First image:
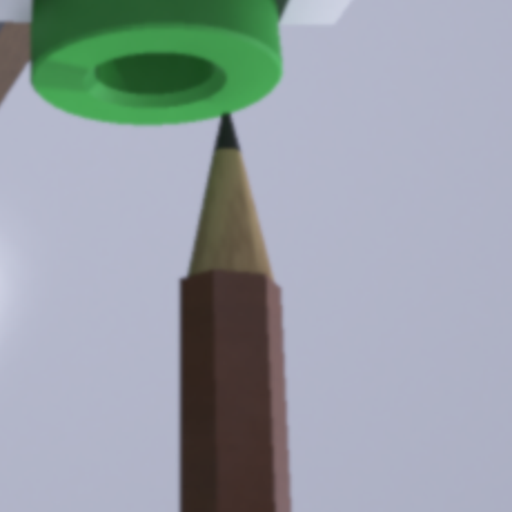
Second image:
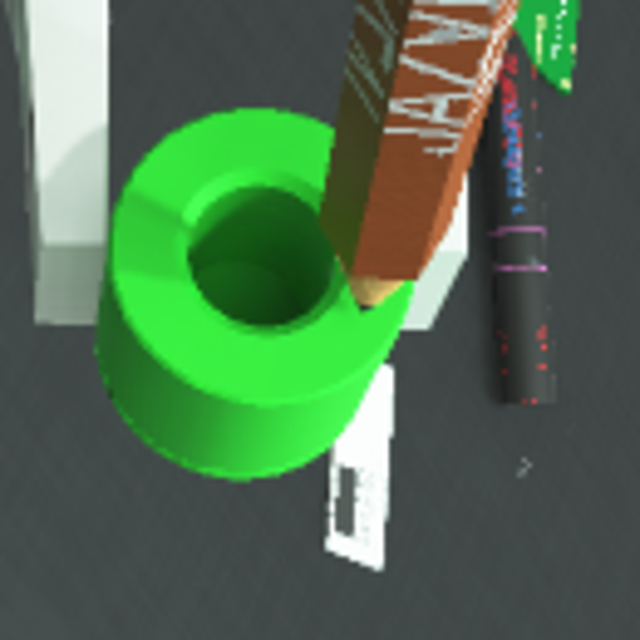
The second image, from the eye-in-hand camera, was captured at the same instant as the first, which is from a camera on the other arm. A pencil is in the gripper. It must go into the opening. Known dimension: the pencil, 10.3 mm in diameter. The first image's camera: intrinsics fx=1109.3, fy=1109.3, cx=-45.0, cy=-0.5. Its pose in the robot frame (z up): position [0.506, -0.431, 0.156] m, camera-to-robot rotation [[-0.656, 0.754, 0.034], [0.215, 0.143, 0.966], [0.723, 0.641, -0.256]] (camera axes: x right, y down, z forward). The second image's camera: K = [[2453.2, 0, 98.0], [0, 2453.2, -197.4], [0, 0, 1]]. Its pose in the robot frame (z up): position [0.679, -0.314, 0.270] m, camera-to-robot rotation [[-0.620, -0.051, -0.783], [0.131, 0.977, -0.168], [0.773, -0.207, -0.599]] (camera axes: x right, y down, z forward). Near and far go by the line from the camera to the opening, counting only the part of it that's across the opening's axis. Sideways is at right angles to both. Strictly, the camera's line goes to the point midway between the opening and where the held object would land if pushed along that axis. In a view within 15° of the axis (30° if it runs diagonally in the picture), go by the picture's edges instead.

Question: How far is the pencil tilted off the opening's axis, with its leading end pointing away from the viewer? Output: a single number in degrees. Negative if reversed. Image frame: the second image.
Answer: 0
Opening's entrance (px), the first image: [154, 81]
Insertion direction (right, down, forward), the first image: [0.04, -0.89, 0.46]
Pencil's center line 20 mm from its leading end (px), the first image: [230, 296]
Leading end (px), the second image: [363, 306]
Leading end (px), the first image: [226, 114]
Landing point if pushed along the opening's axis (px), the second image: [361, 312]

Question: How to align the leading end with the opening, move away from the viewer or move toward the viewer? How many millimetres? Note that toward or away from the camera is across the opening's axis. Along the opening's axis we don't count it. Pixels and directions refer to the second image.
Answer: 1.8 mm away
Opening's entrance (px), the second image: [262, 250]
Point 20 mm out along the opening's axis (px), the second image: [289, 166]
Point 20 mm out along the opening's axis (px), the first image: [163, 268]
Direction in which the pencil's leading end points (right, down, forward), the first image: [0.10, -0.87, 0.48]
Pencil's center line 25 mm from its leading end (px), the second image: [391, 194]

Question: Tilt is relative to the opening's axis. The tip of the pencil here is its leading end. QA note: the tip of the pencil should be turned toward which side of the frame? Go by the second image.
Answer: Left

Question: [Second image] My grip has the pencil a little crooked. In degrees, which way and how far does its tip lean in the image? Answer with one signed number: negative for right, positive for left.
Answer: -4°
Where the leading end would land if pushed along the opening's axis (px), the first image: [225, 101]
